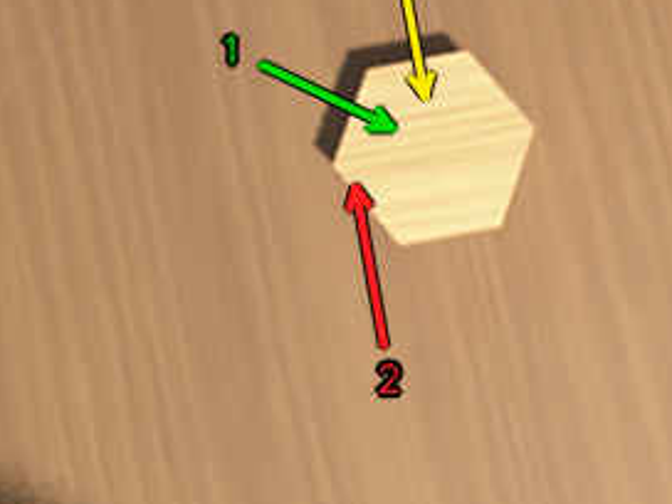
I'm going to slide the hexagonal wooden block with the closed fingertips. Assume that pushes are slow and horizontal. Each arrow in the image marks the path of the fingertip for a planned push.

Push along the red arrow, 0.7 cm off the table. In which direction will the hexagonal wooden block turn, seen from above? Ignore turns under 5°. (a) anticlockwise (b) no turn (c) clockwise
c
